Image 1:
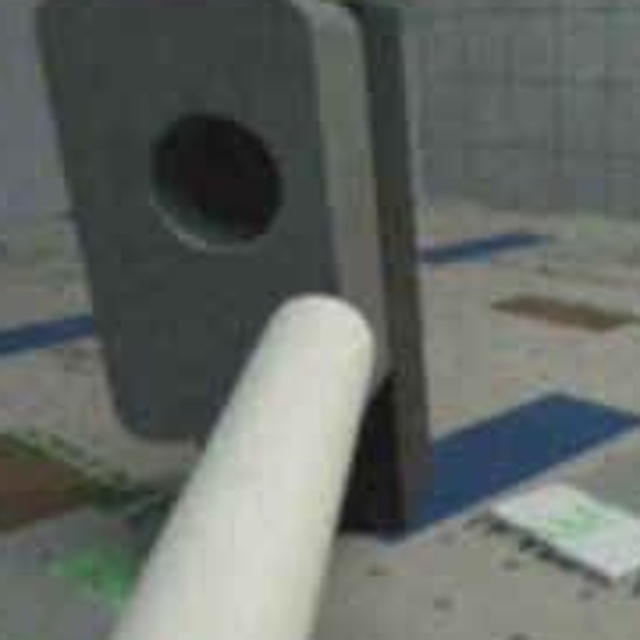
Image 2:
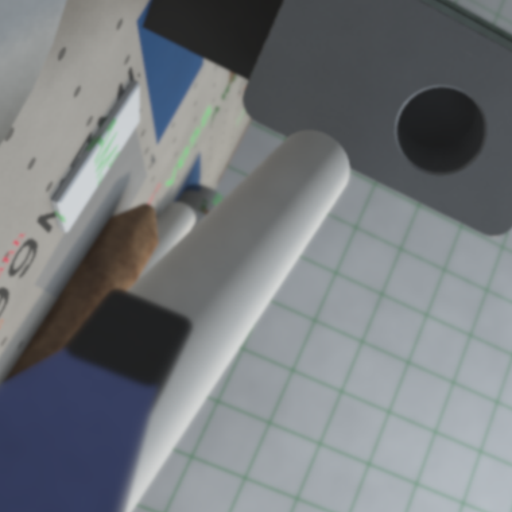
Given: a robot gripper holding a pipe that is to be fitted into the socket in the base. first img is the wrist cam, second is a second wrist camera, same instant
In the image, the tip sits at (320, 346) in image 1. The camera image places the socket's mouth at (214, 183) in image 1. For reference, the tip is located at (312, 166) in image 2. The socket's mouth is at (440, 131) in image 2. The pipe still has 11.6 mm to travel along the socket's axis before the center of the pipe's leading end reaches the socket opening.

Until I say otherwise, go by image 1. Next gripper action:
Swing the pipe's rear end 6 deg to the left and 7 deg toward the top of the picture, pivoting on its tip. Shift the pipe 17 mm to the left and 22 mm toward the top of the picture. Then guide it straight in.
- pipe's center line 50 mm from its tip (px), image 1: (252, 533)
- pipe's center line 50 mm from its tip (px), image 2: (215, 283)
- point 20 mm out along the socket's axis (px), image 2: (445, 157)
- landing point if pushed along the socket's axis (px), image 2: (319, 150)
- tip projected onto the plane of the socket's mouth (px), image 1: (339, 326)
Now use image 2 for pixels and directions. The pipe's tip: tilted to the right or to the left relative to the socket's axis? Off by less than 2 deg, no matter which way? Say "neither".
right
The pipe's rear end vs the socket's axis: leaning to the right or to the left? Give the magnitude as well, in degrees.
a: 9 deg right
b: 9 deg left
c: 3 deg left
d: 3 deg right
b
